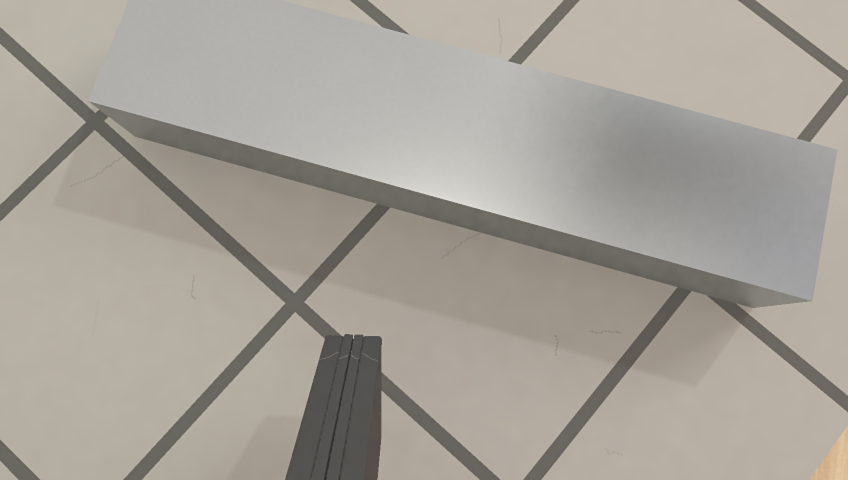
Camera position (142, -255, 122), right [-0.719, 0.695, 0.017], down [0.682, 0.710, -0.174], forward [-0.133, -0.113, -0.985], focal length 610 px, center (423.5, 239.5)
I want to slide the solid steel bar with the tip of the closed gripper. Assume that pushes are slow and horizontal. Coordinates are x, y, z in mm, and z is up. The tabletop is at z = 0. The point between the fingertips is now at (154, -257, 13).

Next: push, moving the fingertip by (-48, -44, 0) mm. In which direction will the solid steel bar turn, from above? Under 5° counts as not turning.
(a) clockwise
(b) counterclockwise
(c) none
a
